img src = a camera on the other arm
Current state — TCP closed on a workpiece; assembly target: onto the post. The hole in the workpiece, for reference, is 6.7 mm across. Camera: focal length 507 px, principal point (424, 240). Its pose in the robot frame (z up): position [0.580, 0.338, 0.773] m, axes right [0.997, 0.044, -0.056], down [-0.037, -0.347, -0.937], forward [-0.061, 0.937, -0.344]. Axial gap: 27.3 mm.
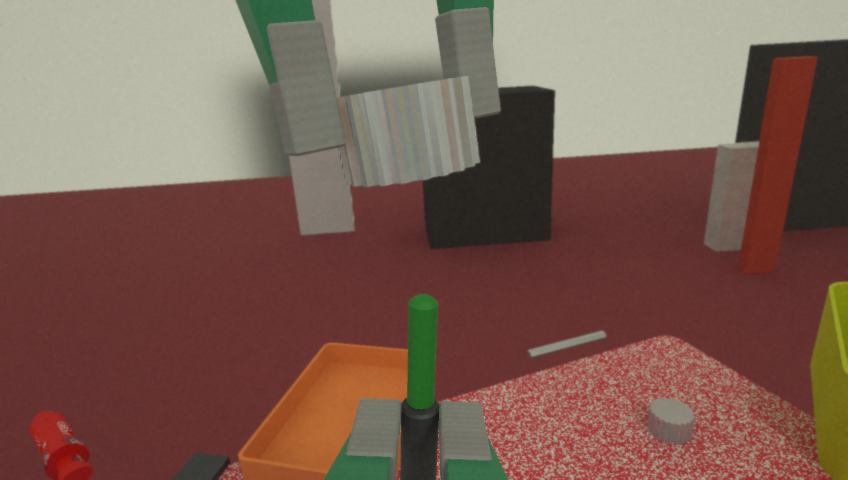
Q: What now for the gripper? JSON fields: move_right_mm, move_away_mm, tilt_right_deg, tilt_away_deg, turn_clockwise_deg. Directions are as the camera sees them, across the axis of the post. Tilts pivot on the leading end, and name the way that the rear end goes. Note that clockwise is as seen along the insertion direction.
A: {"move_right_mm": 2.9, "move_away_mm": -2.8, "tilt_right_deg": 11, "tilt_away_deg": -4, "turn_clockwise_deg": 0}

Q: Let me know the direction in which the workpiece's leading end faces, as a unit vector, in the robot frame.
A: [0.11, -0.06, -0.99]

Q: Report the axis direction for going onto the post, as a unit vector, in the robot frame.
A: [-0.08, 0.01, -1.00]

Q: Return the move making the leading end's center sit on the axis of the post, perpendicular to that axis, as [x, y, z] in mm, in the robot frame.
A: [3.0, -2.7, -0.3]

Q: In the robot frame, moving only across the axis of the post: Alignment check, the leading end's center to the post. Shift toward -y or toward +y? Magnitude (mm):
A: -y, 2.7 mm

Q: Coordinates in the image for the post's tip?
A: (423, 298)

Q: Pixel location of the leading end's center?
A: (412, 170)

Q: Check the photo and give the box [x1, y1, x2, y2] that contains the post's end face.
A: [413, 294, 432, 303]

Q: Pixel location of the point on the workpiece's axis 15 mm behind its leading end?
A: (399, 94)

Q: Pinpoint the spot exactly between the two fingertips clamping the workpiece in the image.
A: (402, 132)

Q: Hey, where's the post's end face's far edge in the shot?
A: (423, 294)

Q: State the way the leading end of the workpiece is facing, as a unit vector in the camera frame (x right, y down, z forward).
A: [0.16, 0.95, 0.28]

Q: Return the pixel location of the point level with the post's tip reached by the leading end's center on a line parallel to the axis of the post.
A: (410, 292)

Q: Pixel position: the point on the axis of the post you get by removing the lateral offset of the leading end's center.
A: (426, 174)

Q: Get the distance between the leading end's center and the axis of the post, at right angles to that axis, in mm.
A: 4.1 mm
